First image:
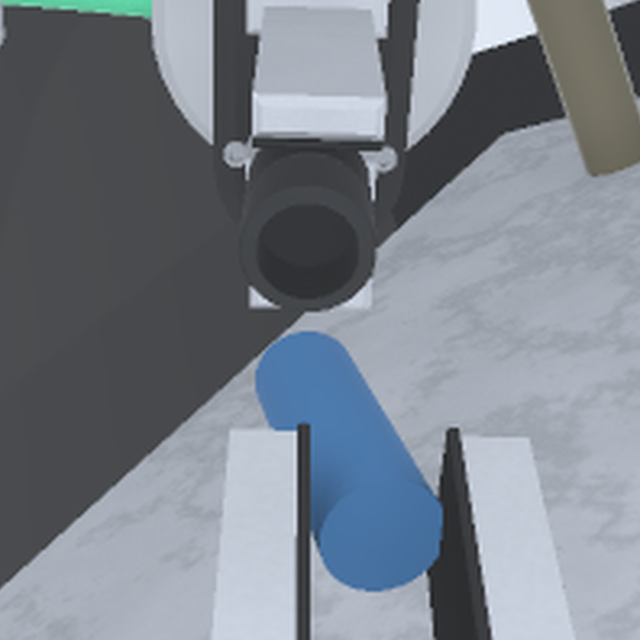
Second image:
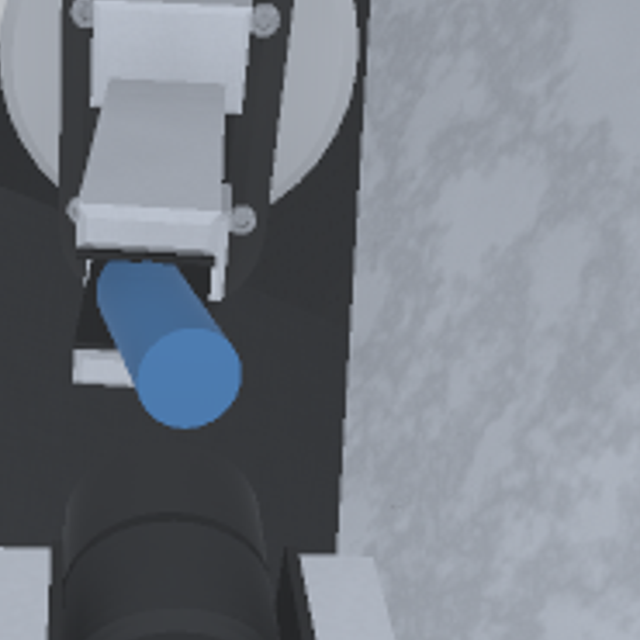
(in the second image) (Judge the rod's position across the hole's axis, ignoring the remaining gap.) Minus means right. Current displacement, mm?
-4.0 mm
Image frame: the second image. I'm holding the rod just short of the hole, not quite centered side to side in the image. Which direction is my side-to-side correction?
Leftward.
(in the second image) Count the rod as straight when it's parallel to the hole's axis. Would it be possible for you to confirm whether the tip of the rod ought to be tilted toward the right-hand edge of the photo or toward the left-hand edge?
It ought to be tilted toward the left-hand edge.
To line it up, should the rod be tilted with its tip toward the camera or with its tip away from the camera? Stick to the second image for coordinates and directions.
Tilt it 10° with its tip away from the camera.
